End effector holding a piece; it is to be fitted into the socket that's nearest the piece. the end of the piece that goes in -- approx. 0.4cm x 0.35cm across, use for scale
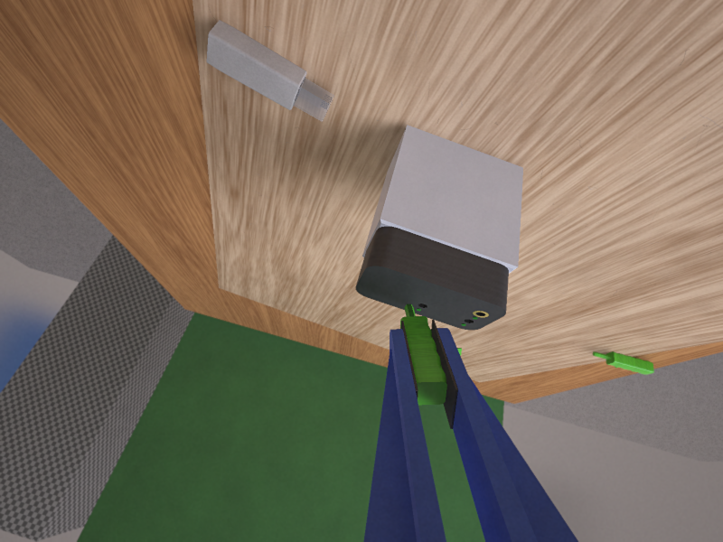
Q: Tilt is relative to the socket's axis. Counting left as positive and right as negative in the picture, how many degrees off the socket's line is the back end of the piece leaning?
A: -15°
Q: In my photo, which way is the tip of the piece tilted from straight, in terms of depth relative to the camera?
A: Away from the camera
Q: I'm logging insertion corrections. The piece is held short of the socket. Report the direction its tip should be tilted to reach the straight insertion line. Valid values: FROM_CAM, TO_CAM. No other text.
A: TO_CAM
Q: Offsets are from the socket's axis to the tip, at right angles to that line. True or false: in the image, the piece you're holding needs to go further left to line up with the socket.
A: False
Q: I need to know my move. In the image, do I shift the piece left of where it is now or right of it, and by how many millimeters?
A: Right of it, 6 mm
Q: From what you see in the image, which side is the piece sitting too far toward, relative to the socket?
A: The left
